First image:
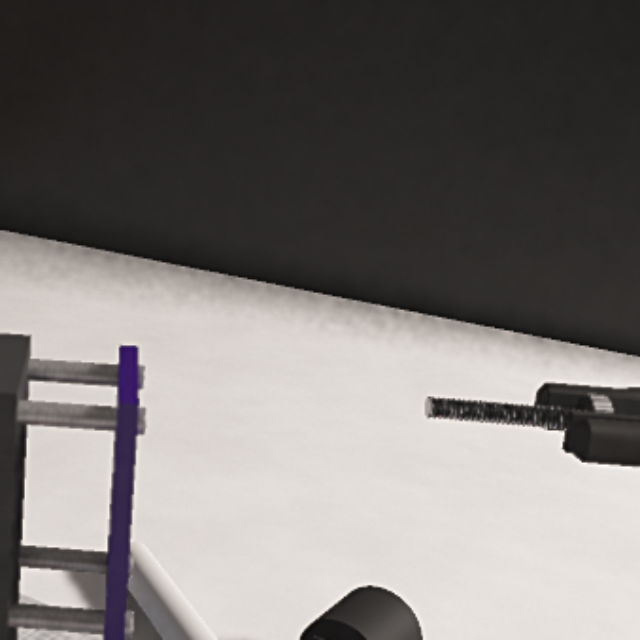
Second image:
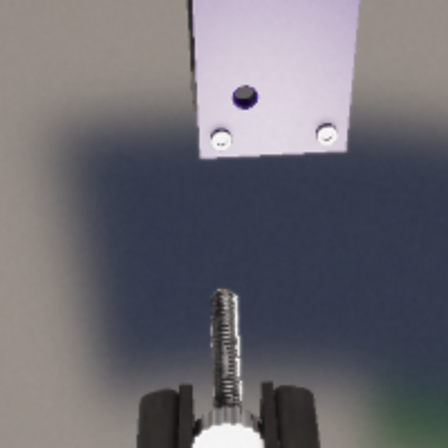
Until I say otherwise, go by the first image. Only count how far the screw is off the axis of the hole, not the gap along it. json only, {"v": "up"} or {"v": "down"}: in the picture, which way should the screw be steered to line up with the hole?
{"v": "down"}
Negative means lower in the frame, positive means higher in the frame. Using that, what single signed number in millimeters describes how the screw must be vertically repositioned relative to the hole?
-10 mm
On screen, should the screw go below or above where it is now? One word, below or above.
below
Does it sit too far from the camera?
Yes.
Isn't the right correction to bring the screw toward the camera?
Yes
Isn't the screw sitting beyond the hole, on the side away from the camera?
Yes
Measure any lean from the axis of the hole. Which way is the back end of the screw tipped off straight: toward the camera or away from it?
The back end is tipped away from the camera.
